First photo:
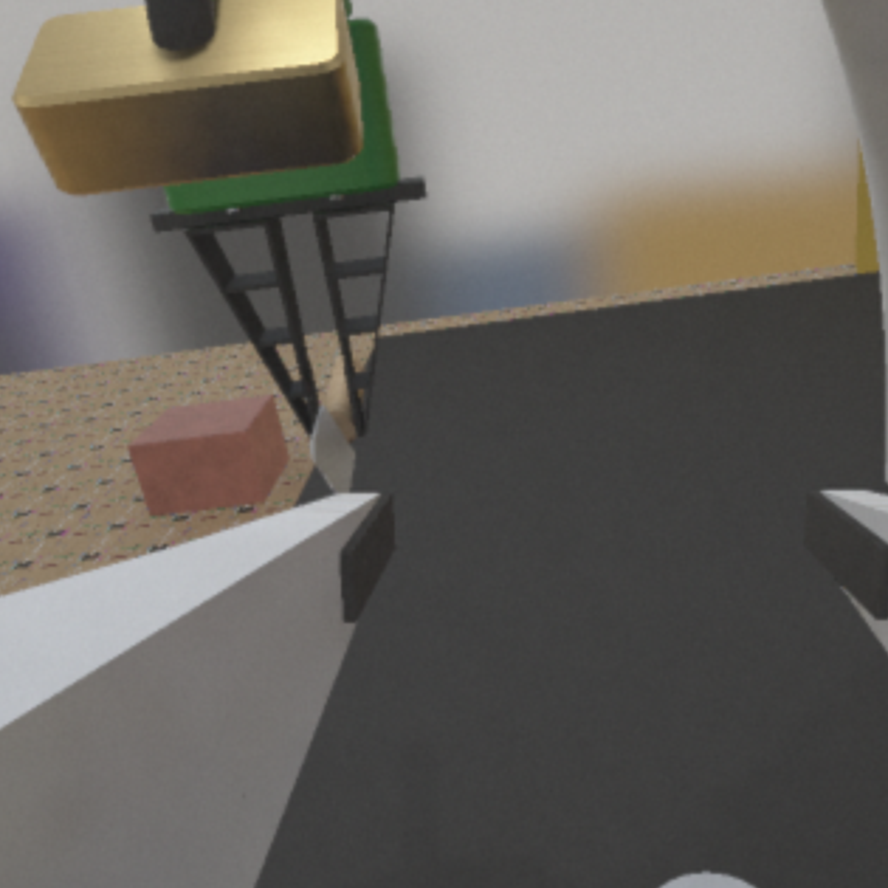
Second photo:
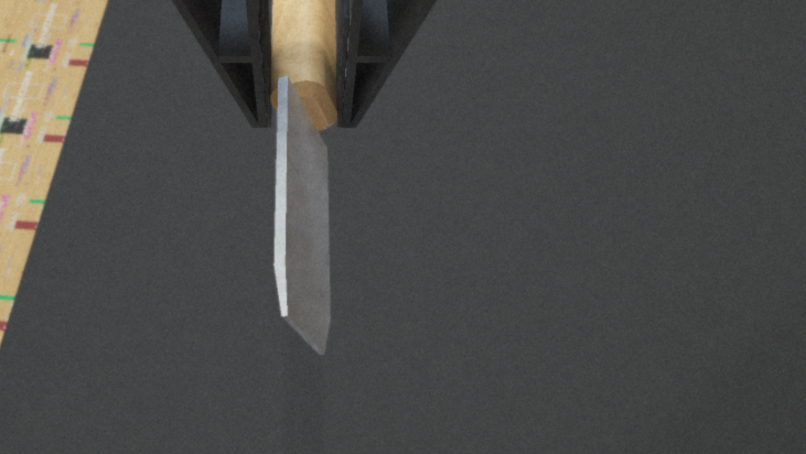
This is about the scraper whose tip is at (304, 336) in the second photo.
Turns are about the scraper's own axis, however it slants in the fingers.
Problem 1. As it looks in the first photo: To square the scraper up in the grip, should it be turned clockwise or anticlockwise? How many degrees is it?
20 deg clockwise
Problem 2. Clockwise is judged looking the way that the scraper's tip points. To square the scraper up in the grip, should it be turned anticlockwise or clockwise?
Anticlockwise
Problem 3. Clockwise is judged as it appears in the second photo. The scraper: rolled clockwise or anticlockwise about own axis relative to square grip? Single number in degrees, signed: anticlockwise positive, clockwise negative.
20
